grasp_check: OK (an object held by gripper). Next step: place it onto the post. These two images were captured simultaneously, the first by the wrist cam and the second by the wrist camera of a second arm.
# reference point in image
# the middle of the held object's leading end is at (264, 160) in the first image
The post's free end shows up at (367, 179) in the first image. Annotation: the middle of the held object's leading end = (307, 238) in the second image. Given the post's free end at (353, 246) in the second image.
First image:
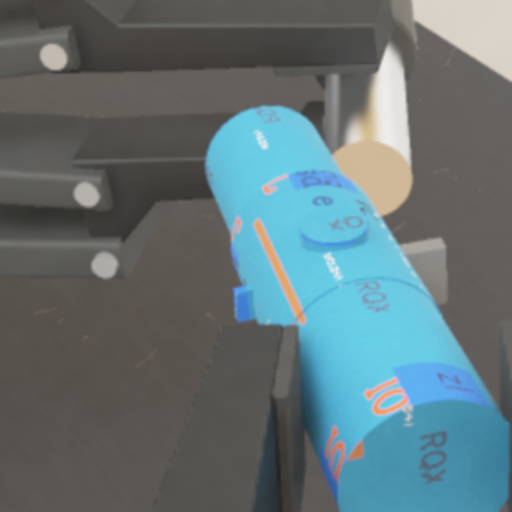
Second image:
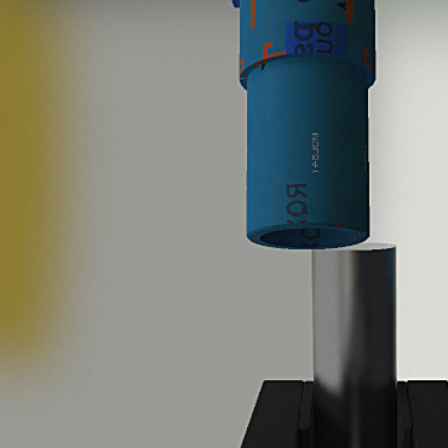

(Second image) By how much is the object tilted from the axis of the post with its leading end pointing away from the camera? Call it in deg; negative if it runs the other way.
-16

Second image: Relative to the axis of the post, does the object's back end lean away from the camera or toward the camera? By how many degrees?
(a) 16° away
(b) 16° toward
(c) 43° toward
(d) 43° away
a

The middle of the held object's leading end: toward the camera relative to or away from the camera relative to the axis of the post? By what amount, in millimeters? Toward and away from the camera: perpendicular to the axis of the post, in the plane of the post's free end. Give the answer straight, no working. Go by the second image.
Toward, 14.1 mm

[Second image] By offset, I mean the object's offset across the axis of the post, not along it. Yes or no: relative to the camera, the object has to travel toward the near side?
No

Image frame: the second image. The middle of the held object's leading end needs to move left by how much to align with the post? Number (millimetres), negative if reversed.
-6.7

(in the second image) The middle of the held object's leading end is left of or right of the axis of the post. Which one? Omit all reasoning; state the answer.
Left
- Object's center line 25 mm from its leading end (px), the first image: (307, 244)
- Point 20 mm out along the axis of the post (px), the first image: (368, 253)
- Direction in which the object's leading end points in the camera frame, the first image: [-0.23, -0.45, 0.86]
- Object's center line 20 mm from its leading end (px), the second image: (307, 101)
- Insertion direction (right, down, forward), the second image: [0.02, 0.99, 0.14]
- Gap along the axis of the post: 2.5 mm
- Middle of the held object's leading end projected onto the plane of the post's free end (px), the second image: (308, 256)
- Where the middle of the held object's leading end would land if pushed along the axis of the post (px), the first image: (265, 151)
